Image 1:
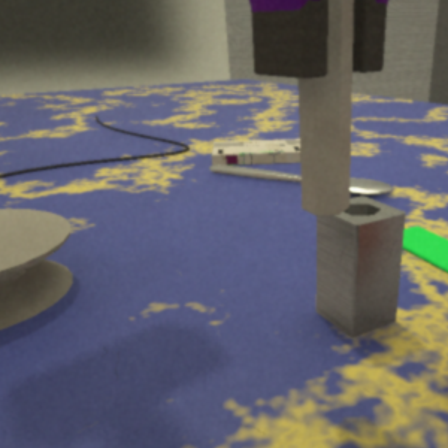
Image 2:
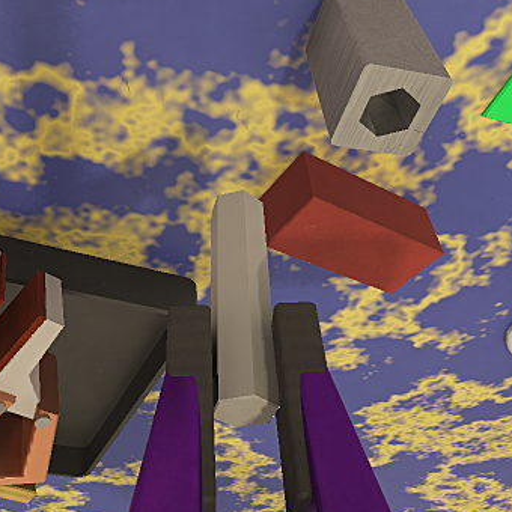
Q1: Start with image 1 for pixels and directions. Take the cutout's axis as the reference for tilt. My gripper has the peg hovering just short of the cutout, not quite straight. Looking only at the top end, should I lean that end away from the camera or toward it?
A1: Away from the camera.

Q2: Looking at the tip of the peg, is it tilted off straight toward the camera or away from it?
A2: Away

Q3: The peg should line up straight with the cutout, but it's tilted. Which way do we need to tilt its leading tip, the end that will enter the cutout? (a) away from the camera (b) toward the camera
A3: b

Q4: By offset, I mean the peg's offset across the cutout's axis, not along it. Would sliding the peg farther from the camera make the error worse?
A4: No

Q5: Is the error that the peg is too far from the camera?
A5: No

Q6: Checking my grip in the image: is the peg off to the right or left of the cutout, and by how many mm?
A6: Left, 9 mm

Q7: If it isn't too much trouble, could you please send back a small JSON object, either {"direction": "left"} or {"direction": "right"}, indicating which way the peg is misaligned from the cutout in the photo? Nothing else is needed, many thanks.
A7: {"direction": "left"}
